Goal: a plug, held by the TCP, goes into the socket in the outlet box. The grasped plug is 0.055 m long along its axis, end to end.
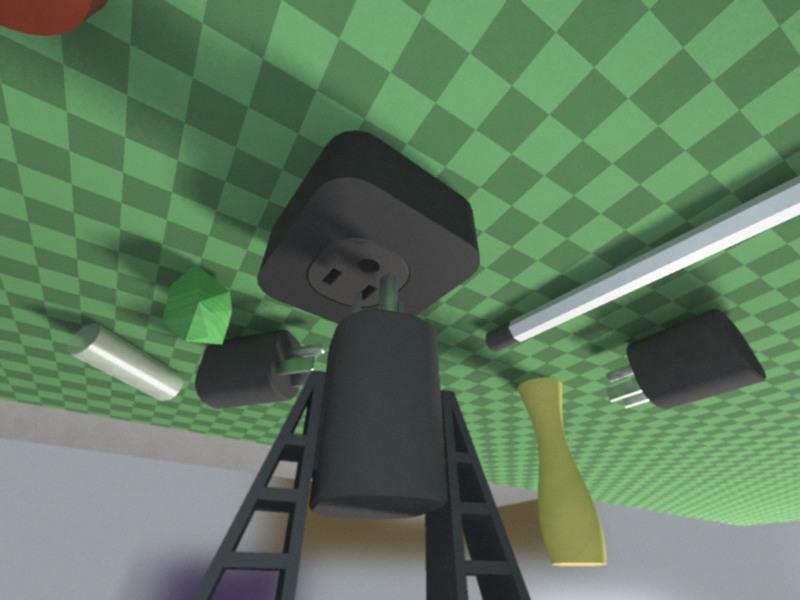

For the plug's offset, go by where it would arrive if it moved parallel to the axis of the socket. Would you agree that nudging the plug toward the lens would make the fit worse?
Yes

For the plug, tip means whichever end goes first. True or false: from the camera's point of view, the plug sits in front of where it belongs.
True

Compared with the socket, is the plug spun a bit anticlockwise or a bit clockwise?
anticlockwise

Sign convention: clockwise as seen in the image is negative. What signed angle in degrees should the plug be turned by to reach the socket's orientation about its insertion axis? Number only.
-19

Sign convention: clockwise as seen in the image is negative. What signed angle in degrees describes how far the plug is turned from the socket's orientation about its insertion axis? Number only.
19

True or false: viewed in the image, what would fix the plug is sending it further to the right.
False

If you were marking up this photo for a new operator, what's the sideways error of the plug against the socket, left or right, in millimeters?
Right, 8 mm

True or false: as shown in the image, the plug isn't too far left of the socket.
True
